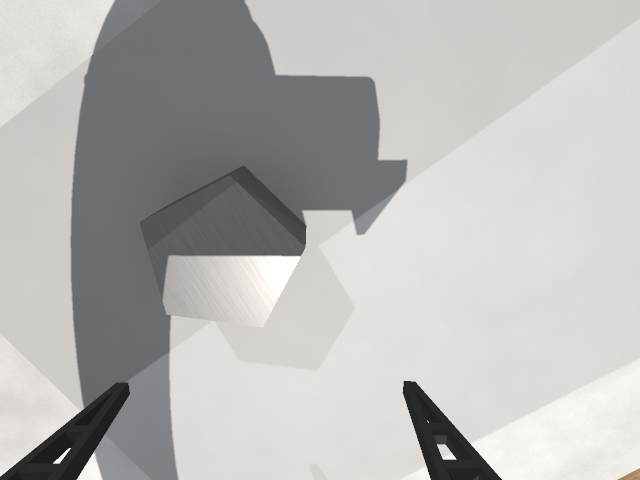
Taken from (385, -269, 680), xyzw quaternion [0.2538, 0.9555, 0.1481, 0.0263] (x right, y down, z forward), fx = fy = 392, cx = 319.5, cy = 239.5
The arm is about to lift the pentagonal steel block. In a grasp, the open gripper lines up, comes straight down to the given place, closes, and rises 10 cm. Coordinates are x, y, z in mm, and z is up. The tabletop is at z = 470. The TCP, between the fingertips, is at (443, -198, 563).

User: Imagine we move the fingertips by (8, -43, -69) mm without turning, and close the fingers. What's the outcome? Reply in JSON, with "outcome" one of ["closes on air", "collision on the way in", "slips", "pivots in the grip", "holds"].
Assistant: {"outcome": "holds"}
